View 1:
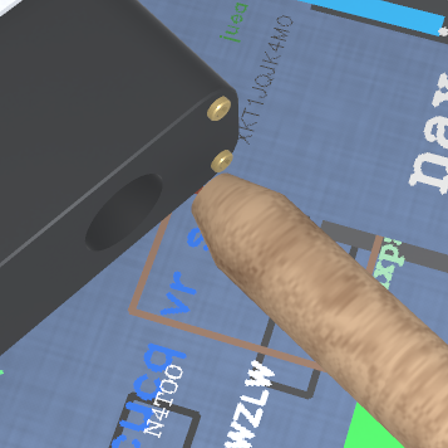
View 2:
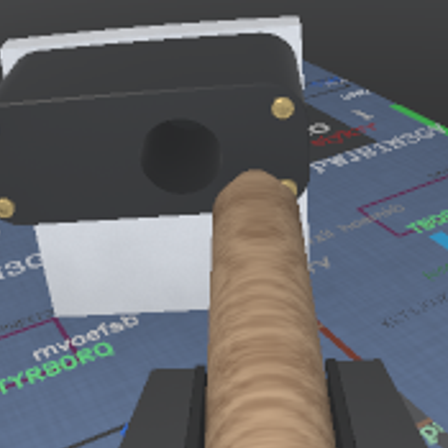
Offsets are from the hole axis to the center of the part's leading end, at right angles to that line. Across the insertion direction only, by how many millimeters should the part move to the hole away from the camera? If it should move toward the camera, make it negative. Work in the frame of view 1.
-10.6 mm
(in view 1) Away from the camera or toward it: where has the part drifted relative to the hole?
Away from it
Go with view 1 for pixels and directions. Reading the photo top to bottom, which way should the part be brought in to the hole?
Toward the bottom
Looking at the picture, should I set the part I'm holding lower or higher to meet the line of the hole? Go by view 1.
lower
